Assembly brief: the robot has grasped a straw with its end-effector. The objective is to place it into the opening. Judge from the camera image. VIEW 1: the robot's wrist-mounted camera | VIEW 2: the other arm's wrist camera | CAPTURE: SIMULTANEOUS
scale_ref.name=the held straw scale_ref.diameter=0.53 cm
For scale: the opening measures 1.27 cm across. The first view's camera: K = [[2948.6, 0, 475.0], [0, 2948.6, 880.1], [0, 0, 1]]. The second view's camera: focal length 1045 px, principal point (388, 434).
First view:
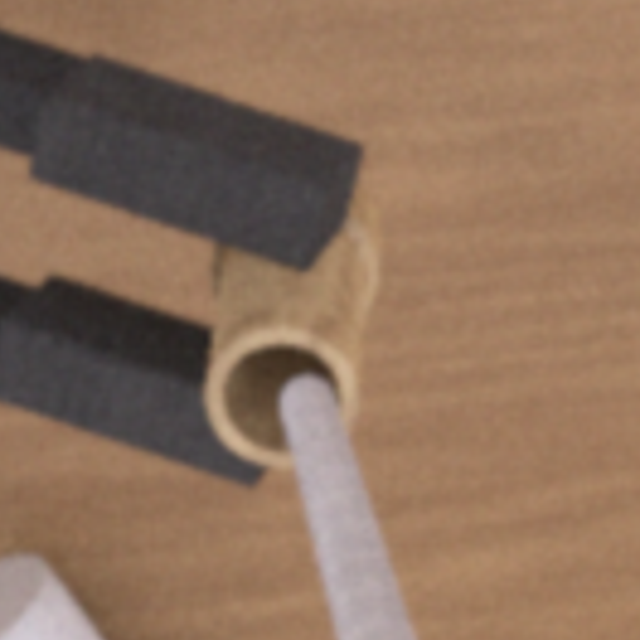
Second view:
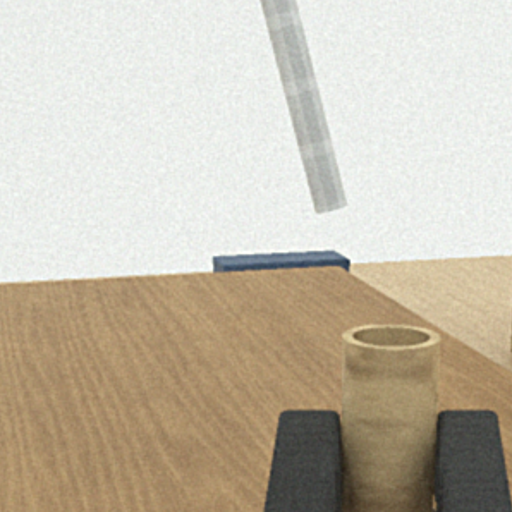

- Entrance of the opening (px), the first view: (282, 398)
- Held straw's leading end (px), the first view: (307, 403)
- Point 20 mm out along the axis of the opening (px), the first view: (274, 488)
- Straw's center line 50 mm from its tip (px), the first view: (345, 533)
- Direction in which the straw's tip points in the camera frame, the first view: [-0.11, -0.36, 0.93]
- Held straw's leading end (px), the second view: (331, 209)
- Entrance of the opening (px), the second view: (391, 336)
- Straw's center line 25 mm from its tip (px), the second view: (289, 45)
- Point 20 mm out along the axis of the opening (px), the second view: (394, 211)
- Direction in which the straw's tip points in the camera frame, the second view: [0.24, 0.93, 0.30]
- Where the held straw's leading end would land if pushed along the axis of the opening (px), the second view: (331, 333)
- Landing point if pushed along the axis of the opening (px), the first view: (314, 316)
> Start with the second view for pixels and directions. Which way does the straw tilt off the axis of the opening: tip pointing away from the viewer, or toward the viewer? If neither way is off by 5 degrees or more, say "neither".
neither
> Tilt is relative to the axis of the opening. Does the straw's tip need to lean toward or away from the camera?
It needs to lean away from the camera.
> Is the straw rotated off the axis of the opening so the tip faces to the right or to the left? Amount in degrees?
Right, 15 degrees
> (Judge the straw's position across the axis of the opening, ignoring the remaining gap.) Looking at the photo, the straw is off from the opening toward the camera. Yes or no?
No
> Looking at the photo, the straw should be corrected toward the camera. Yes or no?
Yes
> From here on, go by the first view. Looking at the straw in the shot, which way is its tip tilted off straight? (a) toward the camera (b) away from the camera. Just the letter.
b
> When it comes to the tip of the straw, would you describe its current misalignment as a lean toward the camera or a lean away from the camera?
Away
